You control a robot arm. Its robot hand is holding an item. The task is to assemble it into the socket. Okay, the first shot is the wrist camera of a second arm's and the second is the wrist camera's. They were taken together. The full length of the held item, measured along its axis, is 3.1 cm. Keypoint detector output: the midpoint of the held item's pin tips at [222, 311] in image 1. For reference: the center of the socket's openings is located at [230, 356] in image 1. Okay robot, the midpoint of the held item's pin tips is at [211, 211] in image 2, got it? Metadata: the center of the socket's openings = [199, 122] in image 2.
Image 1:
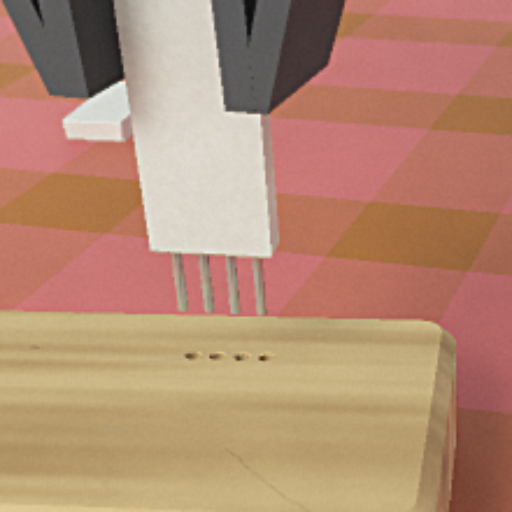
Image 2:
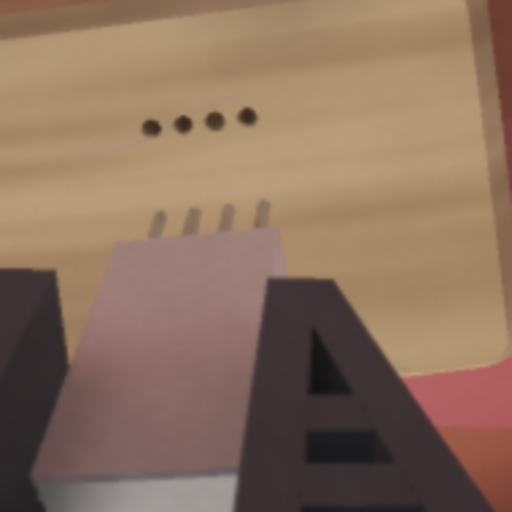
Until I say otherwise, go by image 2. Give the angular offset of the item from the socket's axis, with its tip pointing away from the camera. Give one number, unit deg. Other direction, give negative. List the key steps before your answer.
Tip at [211, 211]
30 mm back along its center line: [147, 489]
If it were straight, that would be at [135, 502]
The difference has a component of 15.1 px closer to the camera
At about 13.21 px/mm, that's 15.1 / 13.21 = 1.1 mm
Its back end leans asin(1.1 / 30) = 2° that way, so its tip points farther from the camera
Final answer: 2

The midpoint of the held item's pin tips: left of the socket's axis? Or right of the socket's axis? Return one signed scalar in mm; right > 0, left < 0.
2.8

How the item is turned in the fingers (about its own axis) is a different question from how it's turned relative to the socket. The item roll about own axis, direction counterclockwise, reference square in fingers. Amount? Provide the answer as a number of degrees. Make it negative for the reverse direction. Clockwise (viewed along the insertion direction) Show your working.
Across its tip, its midline runs from [155, 217] to [269, 205]
Square in the fingers, that would run from [153, 210] to [270, 212]
So it's rolled about 8° counterclockwise
Final answer: 8

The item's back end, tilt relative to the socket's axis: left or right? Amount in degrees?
1 degree right

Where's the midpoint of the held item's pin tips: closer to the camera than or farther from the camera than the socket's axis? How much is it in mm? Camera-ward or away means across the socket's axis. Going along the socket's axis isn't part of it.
3.0 mm farther
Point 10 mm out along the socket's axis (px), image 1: [216, 264]
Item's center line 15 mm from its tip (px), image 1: [205, 152]
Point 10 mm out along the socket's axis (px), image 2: [178, 185]
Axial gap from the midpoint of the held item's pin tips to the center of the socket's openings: 7.0 mm
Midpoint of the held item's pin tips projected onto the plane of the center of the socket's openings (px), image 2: [224, 166]
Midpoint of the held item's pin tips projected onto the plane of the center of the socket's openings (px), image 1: [232, 375]
